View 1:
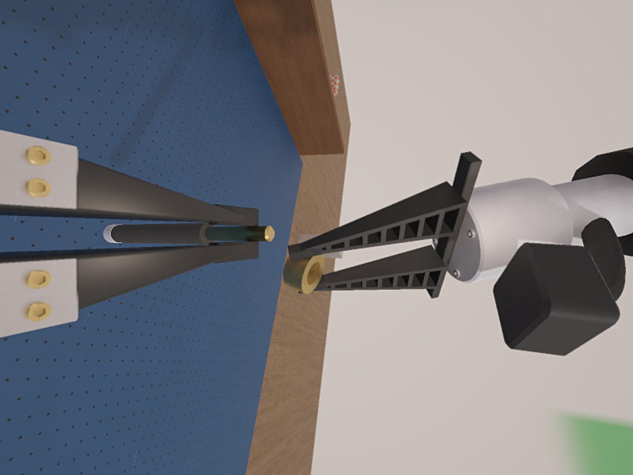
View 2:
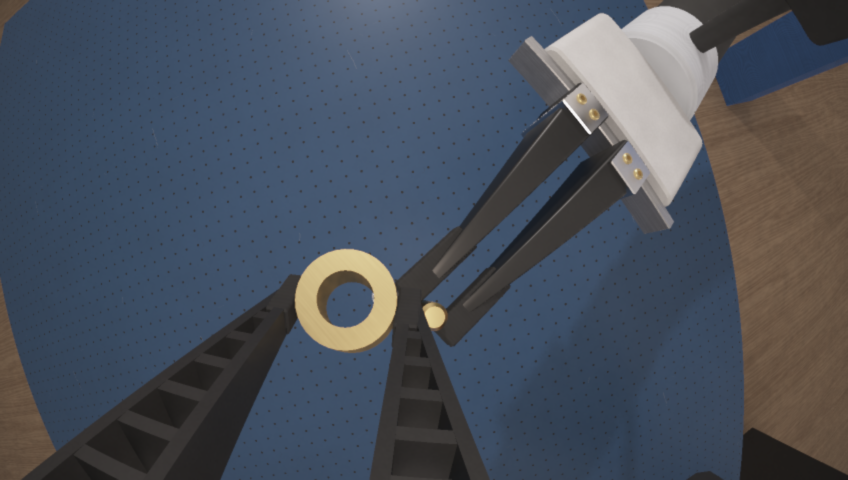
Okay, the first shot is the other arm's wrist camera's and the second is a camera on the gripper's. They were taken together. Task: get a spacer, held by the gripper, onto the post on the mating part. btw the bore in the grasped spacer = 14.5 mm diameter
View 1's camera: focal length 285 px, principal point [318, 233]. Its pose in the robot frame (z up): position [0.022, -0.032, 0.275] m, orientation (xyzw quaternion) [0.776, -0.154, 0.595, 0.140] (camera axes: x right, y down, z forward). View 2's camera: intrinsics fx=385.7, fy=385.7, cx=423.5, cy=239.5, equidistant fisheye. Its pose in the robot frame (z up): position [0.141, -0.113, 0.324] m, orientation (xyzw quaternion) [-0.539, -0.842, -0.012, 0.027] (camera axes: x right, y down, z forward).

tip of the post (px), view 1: [271, 233]
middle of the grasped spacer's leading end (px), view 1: [295, 265]
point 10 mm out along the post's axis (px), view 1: [286, 233]
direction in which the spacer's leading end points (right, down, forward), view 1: [-0.85, -0.28, 0.44]
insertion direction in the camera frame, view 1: [-0.91, 0.00, 0.42]
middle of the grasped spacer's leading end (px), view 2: [351, 307]
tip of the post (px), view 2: [434, 317]
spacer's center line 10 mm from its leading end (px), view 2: [346, 300]
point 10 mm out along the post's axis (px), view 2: [443, 320]
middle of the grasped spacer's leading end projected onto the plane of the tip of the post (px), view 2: [351, 305]
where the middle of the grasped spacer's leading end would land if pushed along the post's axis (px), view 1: [286, 265]
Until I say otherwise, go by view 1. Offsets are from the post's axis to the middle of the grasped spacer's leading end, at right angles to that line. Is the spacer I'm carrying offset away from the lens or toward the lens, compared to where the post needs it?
It's offset away from the lens.
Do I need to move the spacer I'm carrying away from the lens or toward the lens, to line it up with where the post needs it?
I need to move it toward the lens.
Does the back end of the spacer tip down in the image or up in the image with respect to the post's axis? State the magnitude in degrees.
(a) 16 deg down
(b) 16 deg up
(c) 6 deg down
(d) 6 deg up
a
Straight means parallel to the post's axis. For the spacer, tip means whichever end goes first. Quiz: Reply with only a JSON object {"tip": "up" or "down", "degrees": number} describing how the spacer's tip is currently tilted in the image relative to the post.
{"tip": "up", "degrees": 16}
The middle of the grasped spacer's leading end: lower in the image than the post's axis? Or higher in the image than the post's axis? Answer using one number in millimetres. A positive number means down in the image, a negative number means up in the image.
+18.5
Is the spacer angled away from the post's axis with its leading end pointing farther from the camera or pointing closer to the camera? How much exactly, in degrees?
1 deg farther
